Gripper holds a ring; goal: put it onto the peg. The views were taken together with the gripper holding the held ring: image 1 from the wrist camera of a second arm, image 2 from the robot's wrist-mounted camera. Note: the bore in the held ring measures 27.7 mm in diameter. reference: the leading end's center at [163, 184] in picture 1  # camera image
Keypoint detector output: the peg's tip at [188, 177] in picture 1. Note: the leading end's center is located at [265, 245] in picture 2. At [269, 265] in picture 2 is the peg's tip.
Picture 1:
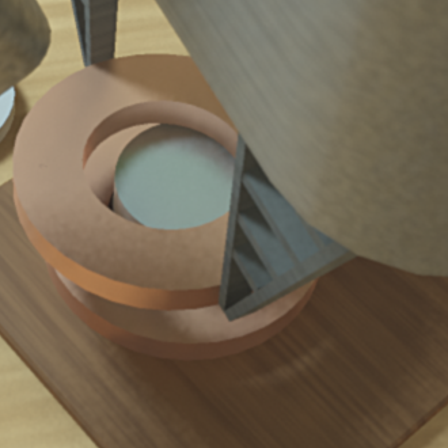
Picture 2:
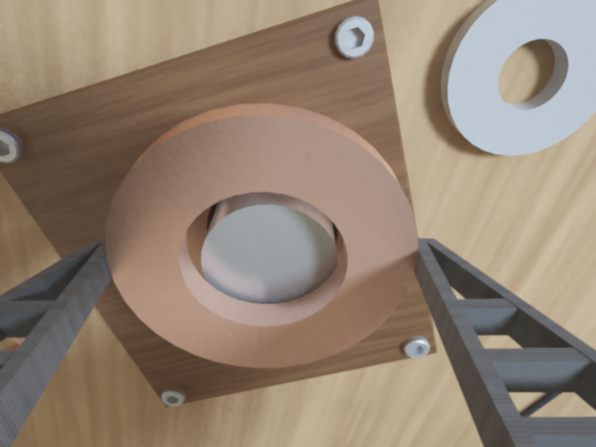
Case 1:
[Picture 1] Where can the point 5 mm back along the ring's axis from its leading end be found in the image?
[165, 165]

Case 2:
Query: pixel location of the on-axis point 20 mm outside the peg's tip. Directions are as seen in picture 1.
[197, 100]

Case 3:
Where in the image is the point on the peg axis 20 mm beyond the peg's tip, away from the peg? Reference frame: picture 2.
[262, 346]

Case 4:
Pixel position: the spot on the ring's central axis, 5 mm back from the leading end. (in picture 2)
[264, 263]

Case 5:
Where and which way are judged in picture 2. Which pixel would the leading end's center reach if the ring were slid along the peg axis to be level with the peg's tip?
[266, 242]

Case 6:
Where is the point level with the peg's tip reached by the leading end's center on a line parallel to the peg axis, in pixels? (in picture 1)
[163, 188]

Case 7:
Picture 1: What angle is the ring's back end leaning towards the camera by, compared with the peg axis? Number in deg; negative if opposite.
-2

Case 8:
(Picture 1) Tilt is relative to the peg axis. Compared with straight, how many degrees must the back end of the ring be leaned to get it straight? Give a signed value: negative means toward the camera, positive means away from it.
-2°

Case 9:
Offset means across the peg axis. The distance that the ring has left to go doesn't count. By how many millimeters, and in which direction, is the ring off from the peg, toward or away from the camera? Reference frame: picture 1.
2.9 mm toward the camera

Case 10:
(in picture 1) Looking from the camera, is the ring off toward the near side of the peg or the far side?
Near side
